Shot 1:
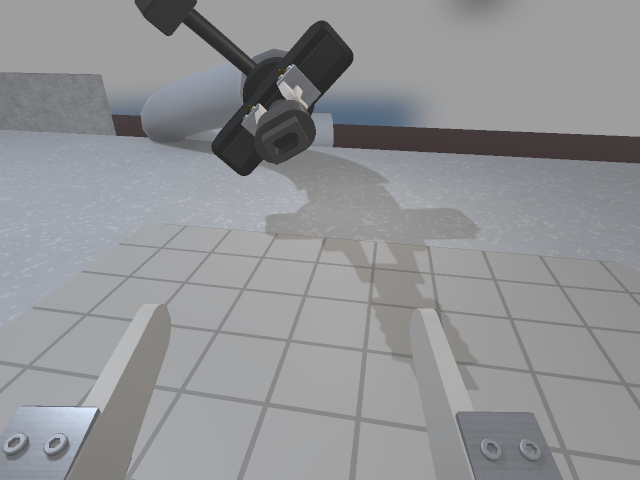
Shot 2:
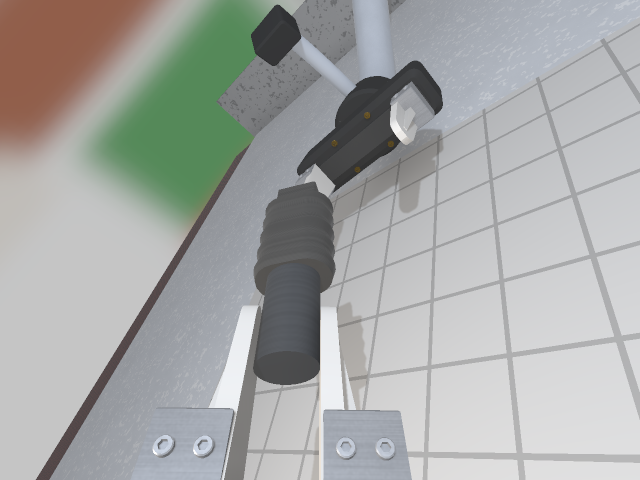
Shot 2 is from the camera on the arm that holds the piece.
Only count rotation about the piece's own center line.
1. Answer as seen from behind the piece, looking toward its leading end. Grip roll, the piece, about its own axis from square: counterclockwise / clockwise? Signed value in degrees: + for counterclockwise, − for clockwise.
17
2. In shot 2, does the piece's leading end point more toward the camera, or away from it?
Away
